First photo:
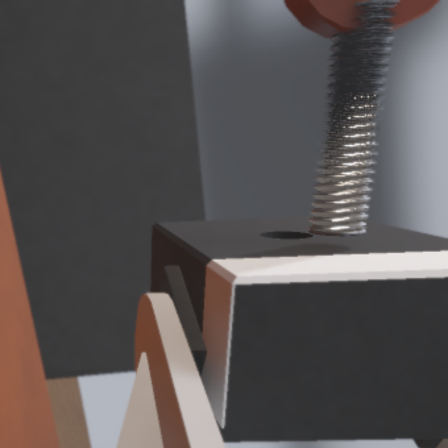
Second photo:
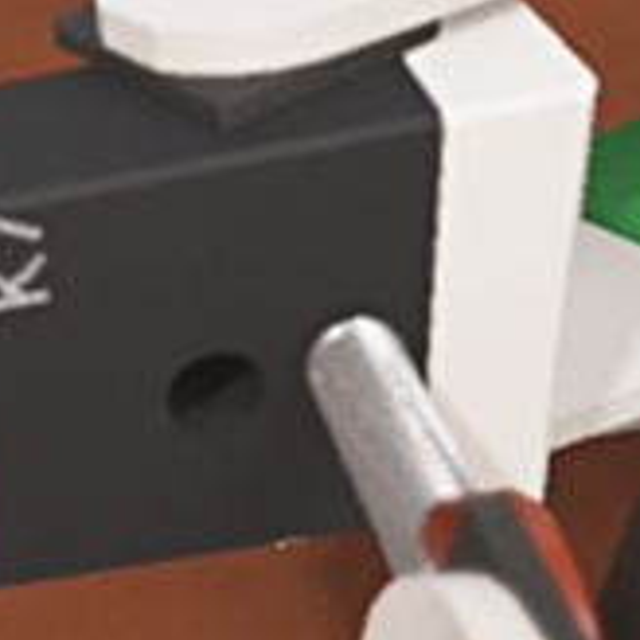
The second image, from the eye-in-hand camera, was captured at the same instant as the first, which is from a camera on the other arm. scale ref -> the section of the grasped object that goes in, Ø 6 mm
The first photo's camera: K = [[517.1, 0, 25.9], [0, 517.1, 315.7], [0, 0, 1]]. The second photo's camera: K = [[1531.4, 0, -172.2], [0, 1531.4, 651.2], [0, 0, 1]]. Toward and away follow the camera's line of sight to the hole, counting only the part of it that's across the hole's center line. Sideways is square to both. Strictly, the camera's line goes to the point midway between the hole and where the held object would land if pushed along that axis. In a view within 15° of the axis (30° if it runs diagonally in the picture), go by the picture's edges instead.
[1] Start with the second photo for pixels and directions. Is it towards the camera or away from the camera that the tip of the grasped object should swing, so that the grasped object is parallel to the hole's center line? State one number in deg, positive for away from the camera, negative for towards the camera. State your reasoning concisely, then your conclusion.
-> Tip at (353, 359)
10 mm back along its center line: (396, 448)
If it were straight, that would be at (396, 448)
The difference has a component of 0.0 px towards the camera
At about 12.91 px/mm, that's 0.0 / 12.91 = 0.0 mm
Its rear end leans asin(0.0 / 10) = 0° that way
Final answer: 0
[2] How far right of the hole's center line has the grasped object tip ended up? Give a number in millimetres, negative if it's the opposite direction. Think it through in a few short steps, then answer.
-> Tip at (353, 359), hole at (215, 394)
Gap along the axis ≈ 1.5 mm
Pushed straight in, it lands at (347, 346)
Its miss has a component of 140.2 px right
Scale that way ≈ 16.02 px/mm
Offset = 140.2 / 16.02 = 8.8 mm
Final answer: 8.8
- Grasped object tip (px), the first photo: (336, 232)
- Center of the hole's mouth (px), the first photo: (285, 235)
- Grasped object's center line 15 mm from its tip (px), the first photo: (354, 92)
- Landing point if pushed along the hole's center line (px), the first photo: (334, 245)
